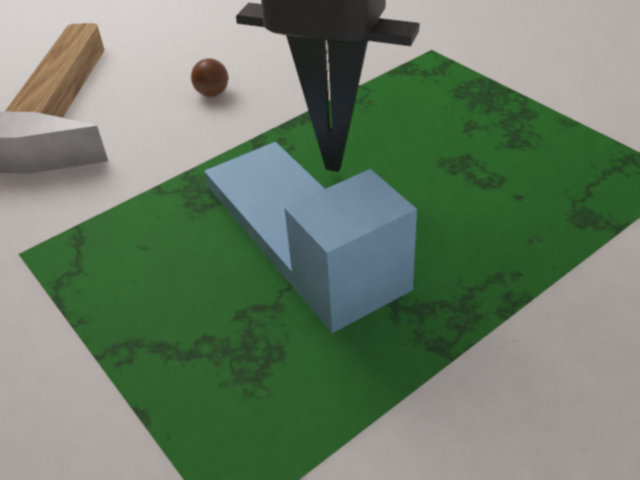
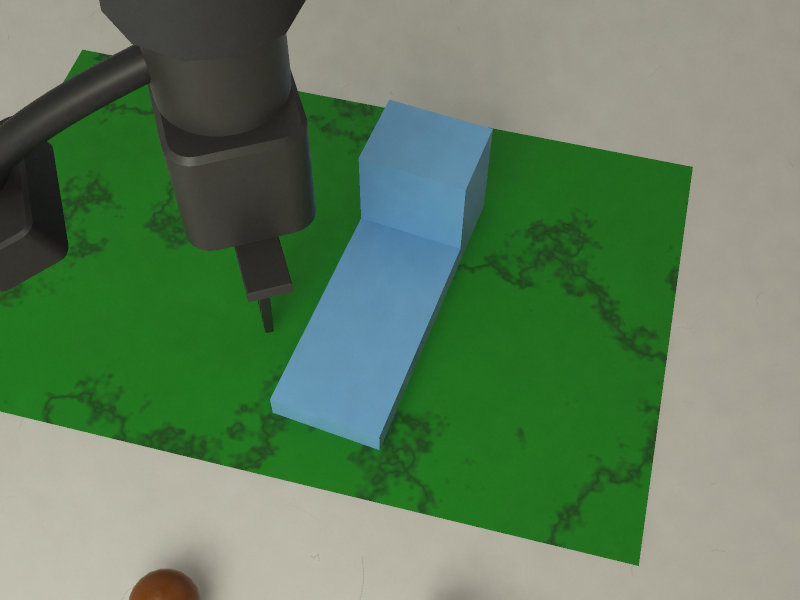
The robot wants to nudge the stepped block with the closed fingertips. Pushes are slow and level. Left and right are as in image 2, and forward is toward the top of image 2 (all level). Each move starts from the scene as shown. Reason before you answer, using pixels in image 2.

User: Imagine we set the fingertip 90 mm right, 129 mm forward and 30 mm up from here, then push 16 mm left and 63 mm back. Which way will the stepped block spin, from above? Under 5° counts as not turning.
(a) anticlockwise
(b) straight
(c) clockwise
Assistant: Center of mass: [404, 236]
Path: [443, 94] to [415, 184]
The line of the push goes through the center of mass.
That leaves almost no lever to turn it.
Answer: b

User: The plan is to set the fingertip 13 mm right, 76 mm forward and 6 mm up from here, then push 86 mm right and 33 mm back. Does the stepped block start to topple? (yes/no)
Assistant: Center of mass: [404, 236]
Path: [301, 198] to [464, 248]
The push is 11 mm up, and the edge of the base is 28 mm past the center of mass.
Tipping takes table friction over about 2.5, and most tables have less.
Answer: no

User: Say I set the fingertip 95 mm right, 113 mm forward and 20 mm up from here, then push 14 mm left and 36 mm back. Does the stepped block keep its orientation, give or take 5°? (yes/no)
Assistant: Center of mass: [404, 236]
Path: [452, 130] to [428, 181]
The line of the push goes through the center of mass.
That leaves almost no lever to turn it.
Answer: yes
